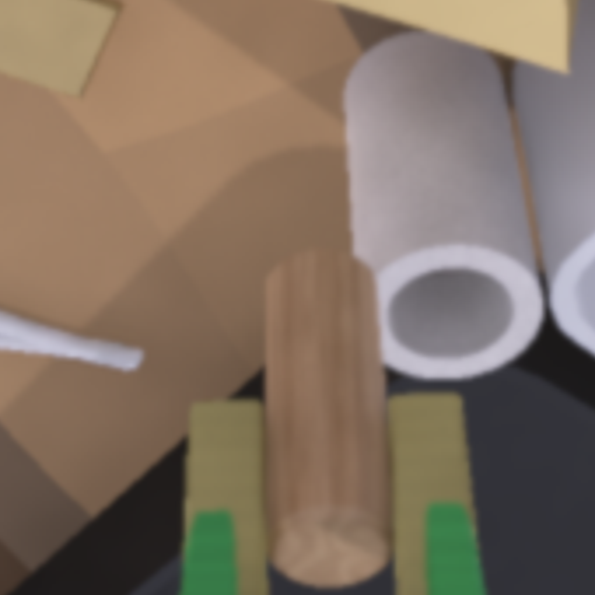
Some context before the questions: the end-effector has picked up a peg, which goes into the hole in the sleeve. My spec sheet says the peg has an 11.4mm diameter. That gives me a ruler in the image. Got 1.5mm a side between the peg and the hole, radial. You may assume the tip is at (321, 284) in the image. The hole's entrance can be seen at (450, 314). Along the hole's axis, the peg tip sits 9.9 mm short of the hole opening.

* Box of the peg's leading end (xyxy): [273, 249, 369, 319]

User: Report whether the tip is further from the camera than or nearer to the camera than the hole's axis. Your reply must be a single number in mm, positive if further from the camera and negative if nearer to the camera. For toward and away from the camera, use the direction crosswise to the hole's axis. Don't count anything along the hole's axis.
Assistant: -15.4

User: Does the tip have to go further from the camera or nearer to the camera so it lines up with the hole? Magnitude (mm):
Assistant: Further, 15.4 mm
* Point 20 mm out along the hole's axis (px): (465, 450)
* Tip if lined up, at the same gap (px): (457, 379)
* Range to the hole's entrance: 18.3 cm
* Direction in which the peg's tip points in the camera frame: [-0.02, -0.70, 0.71]

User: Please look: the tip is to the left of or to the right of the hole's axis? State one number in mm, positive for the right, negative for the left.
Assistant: -13.4

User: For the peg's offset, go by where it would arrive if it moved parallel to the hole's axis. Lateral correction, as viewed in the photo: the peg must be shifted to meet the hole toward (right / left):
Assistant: Right
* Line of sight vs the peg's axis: 43°
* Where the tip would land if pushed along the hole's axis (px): (319, 220)
